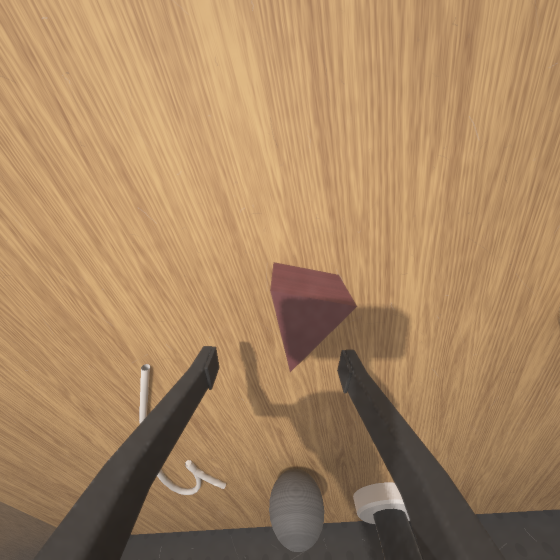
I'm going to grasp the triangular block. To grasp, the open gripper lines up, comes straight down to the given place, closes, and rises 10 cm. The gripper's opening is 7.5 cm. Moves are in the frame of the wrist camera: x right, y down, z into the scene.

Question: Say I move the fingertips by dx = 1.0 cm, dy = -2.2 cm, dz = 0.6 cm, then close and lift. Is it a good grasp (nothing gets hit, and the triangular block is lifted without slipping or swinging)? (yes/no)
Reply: yes

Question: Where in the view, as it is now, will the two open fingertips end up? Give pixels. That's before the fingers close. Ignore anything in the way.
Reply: (235, 320) and (351, 323)

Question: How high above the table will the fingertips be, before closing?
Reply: 2.4 cm

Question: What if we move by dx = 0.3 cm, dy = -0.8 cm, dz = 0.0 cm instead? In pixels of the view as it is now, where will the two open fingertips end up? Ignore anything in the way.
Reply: (223, 344) and (344, 347)
